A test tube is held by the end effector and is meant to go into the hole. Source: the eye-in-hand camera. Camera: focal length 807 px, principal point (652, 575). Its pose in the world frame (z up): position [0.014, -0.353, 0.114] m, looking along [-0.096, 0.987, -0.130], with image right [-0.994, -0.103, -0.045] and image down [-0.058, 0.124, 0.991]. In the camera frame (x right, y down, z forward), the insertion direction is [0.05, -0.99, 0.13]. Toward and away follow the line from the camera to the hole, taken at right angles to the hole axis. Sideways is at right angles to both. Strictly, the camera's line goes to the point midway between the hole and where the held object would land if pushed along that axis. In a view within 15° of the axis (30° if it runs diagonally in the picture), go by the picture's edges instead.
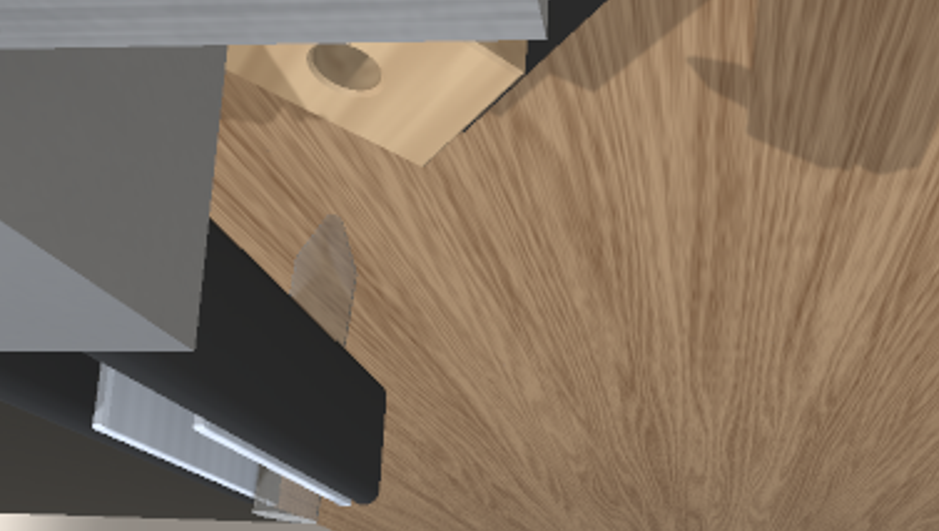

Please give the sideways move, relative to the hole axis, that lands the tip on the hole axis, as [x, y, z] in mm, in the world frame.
[0.2, -0.7, 0.0]
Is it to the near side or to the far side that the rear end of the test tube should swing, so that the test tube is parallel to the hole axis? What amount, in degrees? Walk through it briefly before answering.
If it were straight, the test tube would be seen about 62° from end-on
It's seen about 65° from end-on
Its rear end leans 65 - 62 = 3° to the far side, so its tip points to the near side
So: Near side, 3°
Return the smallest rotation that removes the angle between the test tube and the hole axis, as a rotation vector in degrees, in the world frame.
[2, -4, 0]
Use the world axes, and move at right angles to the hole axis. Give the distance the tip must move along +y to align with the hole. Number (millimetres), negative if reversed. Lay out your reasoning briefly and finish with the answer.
Move right ≈ -0.5 mm, along [-0.95, 0.31, 0.00]
Move to the far side ≈ -0.6 mm, along [0.31, 0.95, 0.00]
y: -0.5 × 0.31 + -0.6 × 0.95 = -0.7 mm
So: -0.7
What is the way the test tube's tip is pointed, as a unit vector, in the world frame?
[-0.07, -0.03, -1.00]
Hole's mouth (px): (346, 71)
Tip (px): (334, 218)
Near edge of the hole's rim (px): (349, 48)
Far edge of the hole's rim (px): (344, 91)
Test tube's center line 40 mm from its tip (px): (289, 490)
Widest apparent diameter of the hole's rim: 74 px
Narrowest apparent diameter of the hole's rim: 42 px
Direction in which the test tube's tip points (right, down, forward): [0.12, -0.99, 0.10]
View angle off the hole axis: 54°
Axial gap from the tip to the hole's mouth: 22.6 mm
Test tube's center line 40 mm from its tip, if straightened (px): (306, 490)
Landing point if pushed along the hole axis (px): (349, 74)
